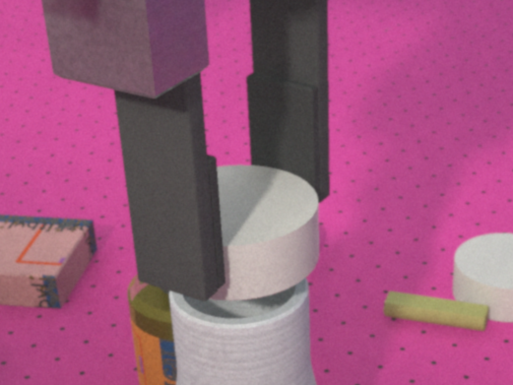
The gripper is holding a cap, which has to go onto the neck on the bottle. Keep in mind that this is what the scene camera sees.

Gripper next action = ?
It's lined up and straight, so guide it straight on.
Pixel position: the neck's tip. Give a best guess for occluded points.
[238, 286]
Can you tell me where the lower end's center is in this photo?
[237, 256]
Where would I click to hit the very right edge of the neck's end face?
[305, 282]
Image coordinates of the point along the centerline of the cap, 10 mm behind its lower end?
[234, 213]
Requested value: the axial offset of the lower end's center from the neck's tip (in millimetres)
7 mm
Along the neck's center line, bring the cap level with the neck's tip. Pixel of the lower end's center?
[239, 285]
